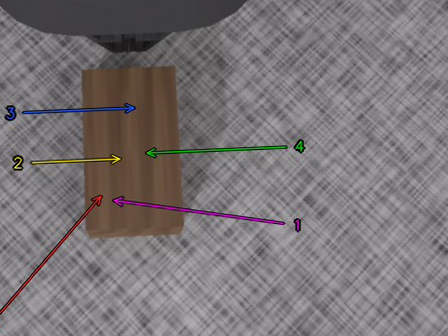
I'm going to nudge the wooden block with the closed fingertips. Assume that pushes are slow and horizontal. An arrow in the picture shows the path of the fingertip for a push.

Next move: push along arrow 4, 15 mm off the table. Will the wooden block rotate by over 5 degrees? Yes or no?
No

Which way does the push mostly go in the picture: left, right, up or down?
left
